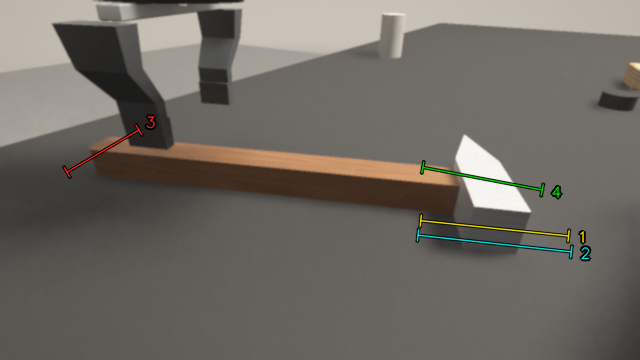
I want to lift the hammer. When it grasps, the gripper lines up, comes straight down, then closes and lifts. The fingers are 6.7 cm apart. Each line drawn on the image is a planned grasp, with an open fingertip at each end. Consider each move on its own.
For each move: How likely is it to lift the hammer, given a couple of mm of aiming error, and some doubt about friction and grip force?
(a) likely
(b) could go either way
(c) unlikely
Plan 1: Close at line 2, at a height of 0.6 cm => a
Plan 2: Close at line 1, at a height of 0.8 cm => a
